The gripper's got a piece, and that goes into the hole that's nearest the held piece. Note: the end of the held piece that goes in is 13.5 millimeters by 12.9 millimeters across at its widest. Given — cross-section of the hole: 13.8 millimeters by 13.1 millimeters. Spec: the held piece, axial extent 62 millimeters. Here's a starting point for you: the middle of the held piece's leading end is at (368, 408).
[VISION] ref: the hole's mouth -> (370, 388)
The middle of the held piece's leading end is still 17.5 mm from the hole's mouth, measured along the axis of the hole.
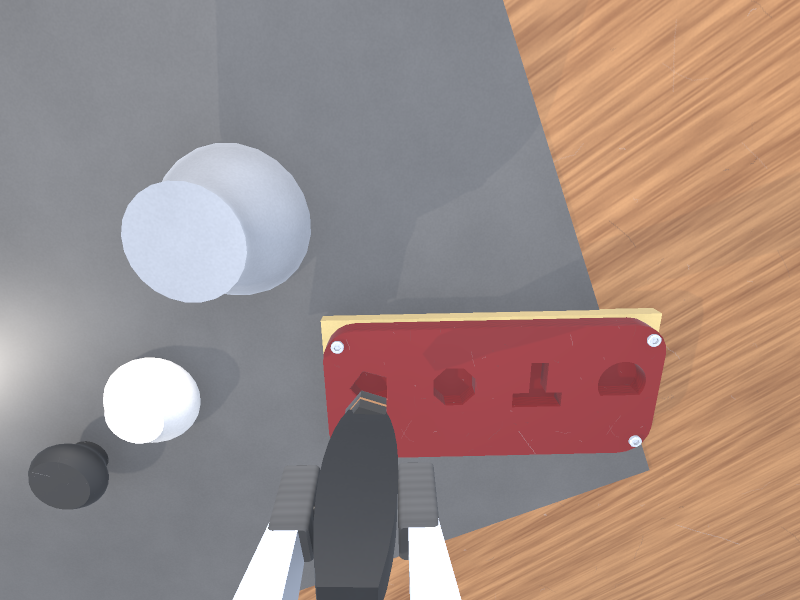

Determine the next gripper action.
Twist the piece 3° counterclockwise, as seen from its tail end. Shift the piece 3 mm away from the camera. Then slide it straight in.
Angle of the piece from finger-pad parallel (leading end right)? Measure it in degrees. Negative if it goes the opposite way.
0
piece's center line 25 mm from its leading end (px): (362, 461)
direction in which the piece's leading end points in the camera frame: [-0.01, -0.32, 0.95]
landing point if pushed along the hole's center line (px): (371, 381)
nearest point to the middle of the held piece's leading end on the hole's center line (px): (367, 417)
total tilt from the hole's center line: 0°
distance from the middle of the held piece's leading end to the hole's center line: 3 mm
